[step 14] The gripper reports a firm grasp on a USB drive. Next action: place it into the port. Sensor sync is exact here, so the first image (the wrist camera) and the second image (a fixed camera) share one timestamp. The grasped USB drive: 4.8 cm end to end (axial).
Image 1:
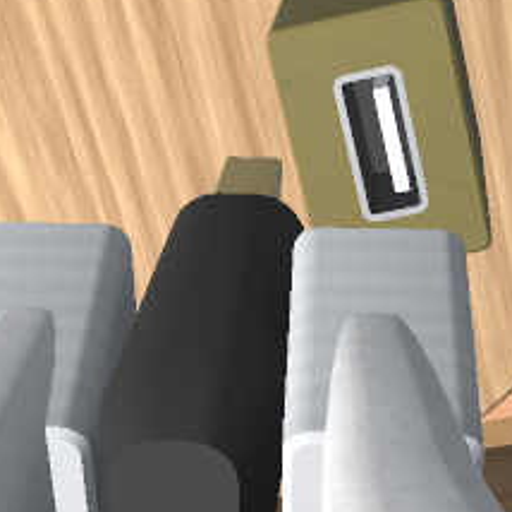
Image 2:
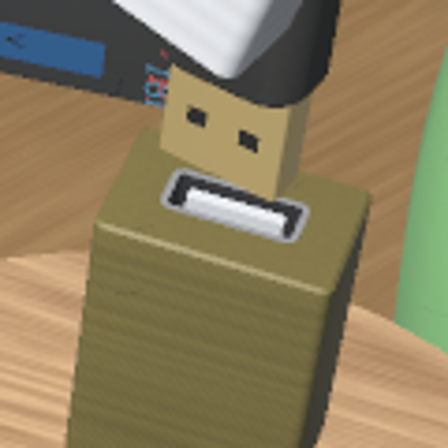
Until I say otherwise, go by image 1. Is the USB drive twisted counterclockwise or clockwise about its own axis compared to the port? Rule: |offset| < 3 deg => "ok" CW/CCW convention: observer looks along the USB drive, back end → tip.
Clockwise
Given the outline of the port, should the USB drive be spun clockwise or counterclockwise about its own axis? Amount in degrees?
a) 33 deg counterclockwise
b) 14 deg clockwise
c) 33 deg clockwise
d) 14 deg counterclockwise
d
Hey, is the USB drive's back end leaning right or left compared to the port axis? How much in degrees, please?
0 deg
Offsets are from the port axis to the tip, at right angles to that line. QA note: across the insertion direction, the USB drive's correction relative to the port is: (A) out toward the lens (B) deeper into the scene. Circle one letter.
A
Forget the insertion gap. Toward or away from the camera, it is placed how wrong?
Too far away from the camera
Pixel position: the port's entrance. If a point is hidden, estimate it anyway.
(381, 145)
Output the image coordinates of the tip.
(254, 227)
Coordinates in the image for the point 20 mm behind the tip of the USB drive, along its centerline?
(228, 322)
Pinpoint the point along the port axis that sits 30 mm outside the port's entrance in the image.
(373, 267)
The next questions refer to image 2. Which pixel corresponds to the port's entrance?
(235, 206)
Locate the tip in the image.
(227, 164)
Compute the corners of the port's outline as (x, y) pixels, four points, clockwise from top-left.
(180, 172), (303, 208), (290, 239), (166, 203)
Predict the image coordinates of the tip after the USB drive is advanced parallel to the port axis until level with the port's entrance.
(208, 276)
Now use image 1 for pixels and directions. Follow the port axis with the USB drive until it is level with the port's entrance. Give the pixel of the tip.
(268, 175)
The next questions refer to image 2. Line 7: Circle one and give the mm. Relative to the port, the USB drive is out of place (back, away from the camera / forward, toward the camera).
Forward, toward the camera, 10 mm
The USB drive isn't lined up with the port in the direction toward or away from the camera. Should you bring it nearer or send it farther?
Farther
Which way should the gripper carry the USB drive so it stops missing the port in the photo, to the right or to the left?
It should carry it to the right.
